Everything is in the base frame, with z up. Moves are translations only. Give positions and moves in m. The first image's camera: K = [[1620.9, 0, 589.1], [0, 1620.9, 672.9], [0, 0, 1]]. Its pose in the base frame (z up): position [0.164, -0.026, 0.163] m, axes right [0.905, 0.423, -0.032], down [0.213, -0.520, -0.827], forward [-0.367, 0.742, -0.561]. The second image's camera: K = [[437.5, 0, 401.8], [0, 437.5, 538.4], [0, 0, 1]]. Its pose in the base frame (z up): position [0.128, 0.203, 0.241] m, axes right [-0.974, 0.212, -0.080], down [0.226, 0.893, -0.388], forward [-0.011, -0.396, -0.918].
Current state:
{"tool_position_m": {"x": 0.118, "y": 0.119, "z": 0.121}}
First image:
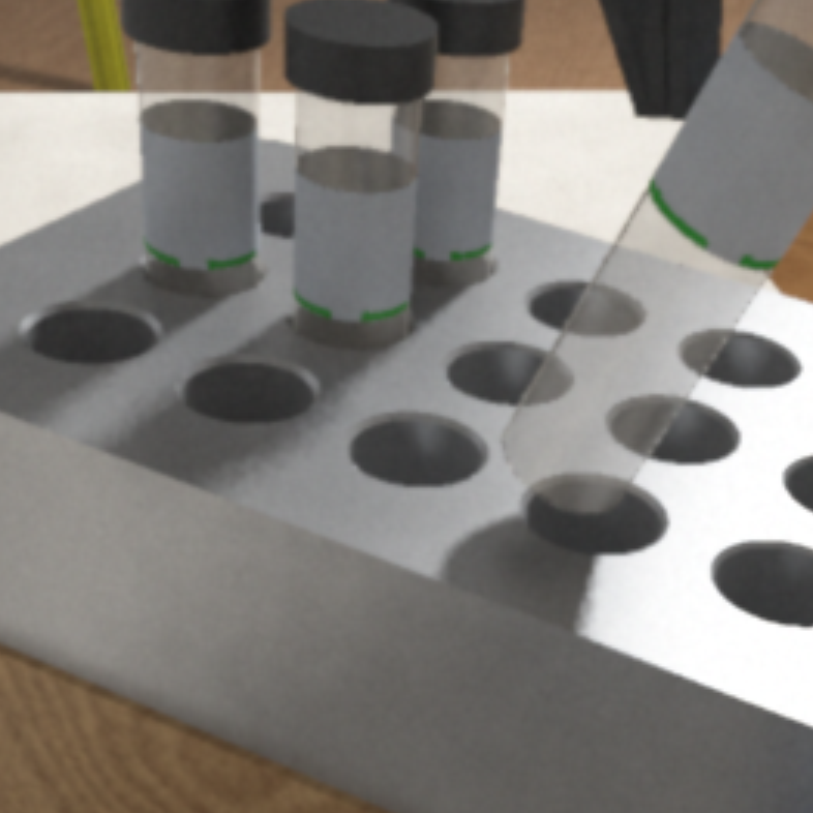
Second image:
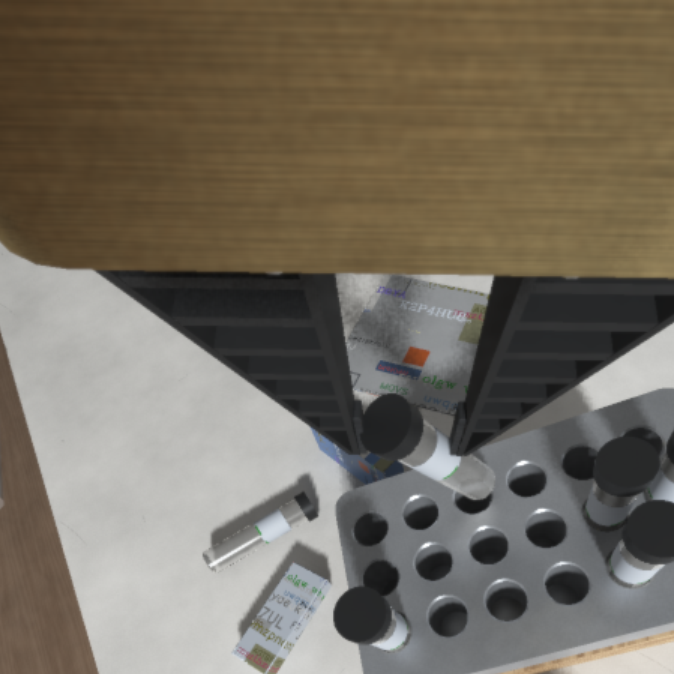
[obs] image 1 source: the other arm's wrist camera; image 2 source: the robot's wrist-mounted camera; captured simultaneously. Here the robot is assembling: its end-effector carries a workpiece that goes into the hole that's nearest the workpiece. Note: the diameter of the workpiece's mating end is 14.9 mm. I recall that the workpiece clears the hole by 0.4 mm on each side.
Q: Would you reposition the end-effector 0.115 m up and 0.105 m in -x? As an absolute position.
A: {"x": 0.013, "y": 0.119, "z": 0.236}
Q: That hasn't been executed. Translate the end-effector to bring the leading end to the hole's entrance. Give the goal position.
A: {"x": 0.121, "y": 0.121, "z": 0.115}
